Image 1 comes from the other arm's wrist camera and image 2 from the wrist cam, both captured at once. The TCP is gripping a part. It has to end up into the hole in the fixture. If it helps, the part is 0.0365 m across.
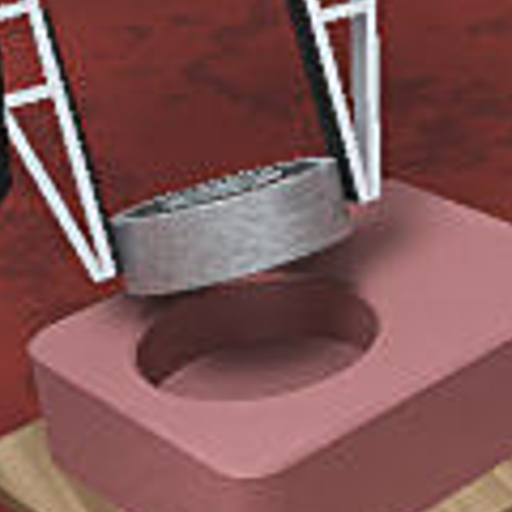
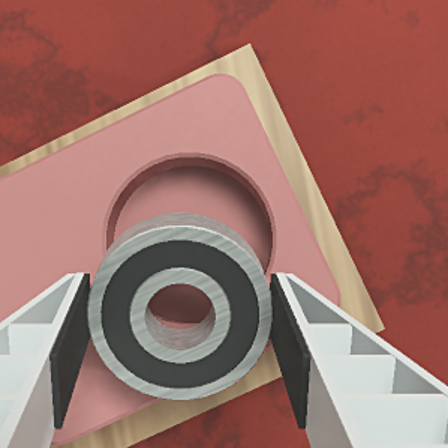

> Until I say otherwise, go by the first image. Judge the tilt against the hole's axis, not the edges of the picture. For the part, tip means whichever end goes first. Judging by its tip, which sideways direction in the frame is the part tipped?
Right

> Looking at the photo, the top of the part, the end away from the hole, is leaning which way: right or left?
left

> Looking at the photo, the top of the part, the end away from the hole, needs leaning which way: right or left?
right

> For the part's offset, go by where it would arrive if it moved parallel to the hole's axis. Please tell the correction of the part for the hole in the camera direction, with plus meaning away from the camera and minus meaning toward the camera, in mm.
-12.8 mm

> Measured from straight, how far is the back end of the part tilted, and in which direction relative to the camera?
19°, away from the camera
